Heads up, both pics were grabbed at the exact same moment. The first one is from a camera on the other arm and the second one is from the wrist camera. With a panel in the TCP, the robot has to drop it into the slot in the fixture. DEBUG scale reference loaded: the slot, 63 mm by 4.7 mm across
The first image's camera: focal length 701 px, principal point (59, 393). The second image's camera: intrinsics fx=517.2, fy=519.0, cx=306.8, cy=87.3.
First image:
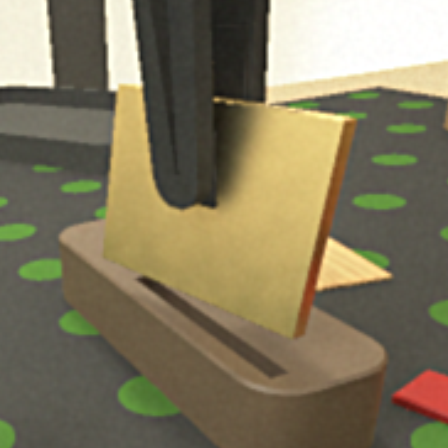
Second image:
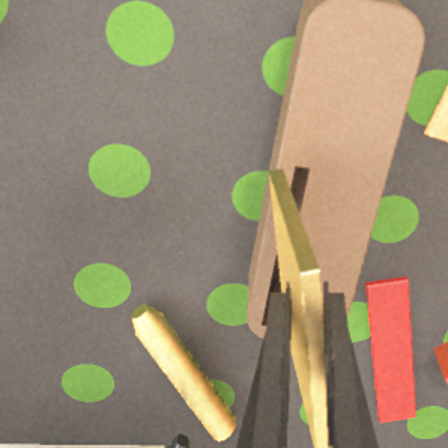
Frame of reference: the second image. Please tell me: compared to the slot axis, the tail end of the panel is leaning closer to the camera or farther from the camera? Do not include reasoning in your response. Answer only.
farther
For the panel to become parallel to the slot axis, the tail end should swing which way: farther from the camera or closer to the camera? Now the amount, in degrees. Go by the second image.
closer, 2°
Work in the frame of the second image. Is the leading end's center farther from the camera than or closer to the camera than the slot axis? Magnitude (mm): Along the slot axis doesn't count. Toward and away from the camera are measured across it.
closer, 3.4 mm
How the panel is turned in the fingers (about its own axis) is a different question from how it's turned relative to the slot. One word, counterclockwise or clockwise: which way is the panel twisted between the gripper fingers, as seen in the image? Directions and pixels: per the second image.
counterclockwise
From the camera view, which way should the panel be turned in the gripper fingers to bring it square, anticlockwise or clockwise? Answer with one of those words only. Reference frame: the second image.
clockwise
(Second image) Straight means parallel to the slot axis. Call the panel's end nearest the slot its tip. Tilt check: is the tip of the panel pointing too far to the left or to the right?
left
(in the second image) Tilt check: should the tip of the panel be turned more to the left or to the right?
right
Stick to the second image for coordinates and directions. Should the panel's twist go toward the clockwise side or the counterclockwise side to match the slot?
clockwise
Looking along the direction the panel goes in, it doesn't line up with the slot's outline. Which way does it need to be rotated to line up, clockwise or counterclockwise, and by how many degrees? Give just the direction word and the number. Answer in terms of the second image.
clockwise 15
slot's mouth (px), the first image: (200, 318)
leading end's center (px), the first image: (191, 292)
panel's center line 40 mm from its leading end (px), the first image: (218, 115)
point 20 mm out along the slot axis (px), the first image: (202, 239)
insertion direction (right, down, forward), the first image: [0.09, 0.85, 0.52]
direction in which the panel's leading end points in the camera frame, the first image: [-0.06, 0.88, 0.47]
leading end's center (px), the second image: (284, 254)
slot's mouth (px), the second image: (284, 251)
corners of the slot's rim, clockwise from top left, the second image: (295, 166), (310, 168), (274, 327), (261, 325)
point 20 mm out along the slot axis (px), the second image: (286, 295)
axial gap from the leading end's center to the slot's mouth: 5.9 mm
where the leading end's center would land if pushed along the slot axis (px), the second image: (283, 242)
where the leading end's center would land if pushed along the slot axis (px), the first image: (190, 314)
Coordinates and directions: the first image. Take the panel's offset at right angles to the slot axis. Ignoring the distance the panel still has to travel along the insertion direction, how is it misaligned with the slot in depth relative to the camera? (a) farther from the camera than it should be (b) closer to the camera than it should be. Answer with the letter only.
a
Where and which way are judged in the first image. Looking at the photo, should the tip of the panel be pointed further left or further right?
It should be pointed further right.
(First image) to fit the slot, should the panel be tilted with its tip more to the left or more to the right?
right
